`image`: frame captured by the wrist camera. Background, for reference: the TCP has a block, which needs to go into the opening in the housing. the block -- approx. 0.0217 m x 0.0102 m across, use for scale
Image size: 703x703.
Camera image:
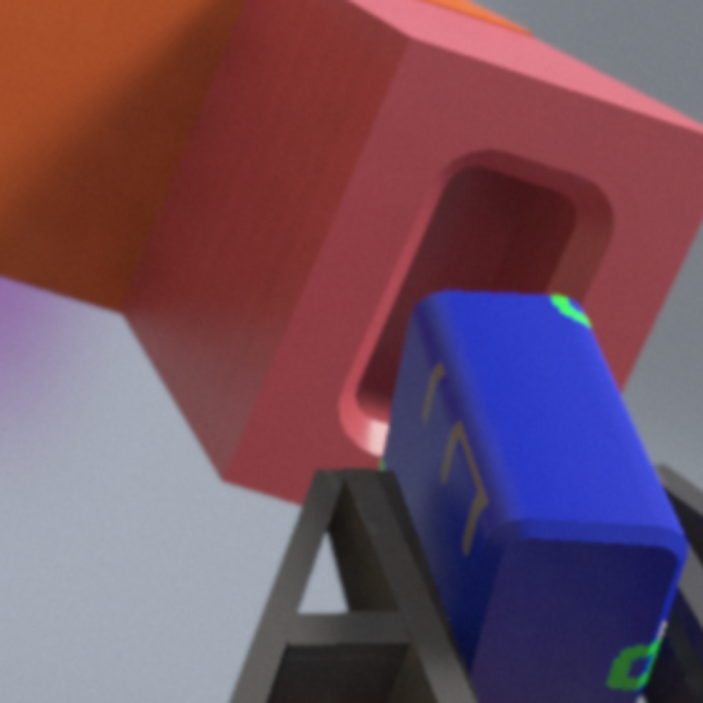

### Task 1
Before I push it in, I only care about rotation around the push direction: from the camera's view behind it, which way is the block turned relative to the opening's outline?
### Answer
Counterclockwise
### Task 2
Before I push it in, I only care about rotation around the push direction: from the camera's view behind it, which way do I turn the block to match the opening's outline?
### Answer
Clockwise
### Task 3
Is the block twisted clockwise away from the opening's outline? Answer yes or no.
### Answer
No
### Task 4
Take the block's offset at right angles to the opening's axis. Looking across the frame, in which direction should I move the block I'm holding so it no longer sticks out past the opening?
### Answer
To the right.
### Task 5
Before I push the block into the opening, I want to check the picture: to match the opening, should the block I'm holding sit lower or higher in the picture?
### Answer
lower
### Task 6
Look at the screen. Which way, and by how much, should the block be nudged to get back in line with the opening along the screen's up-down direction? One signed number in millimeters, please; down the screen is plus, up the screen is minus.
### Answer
+5 mm
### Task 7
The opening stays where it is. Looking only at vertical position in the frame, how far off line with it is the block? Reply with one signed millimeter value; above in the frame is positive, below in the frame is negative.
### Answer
+5 mm
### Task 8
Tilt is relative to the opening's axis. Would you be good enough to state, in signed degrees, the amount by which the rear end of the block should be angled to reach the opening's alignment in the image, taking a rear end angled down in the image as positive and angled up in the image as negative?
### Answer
-18°
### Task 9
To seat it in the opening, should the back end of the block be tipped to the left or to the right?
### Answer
right
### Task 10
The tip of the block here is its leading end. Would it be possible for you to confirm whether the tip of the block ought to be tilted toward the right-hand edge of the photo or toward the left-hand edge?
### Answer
It ought to be tilted toward the left-hand edge.
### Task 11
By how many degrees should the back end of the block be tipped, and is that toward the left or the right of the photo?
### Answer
7°, toward the right.
